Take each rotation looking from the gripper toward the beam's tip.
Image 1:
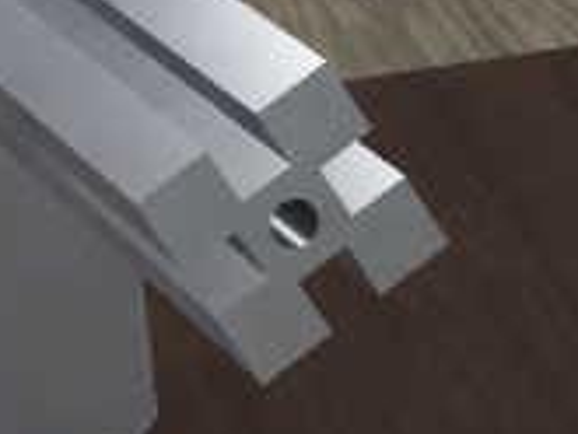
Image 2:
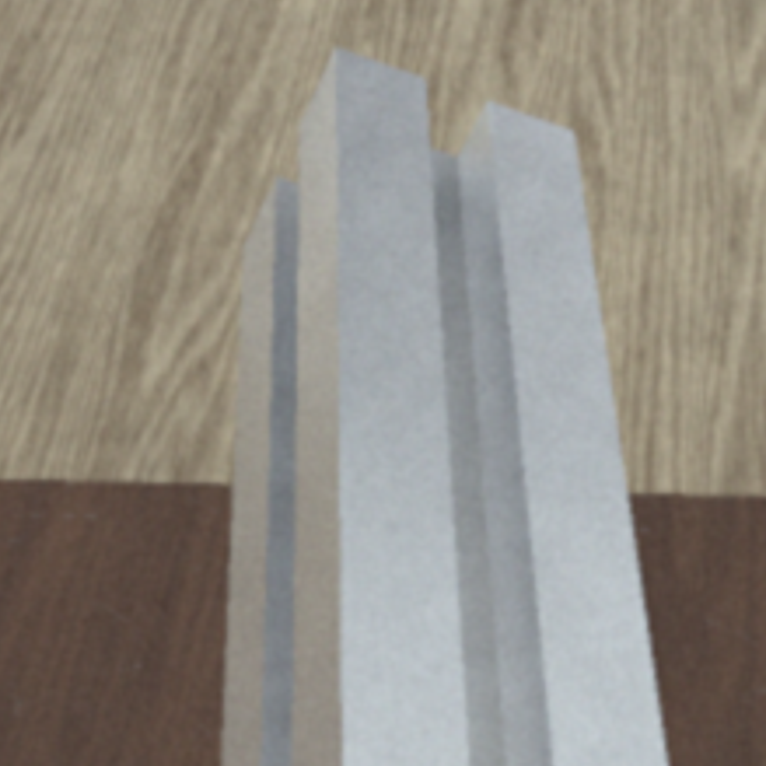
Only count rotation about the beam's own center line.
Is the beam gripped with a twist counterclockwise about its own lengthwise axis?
No
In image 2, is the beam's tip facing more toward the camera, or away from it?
Away
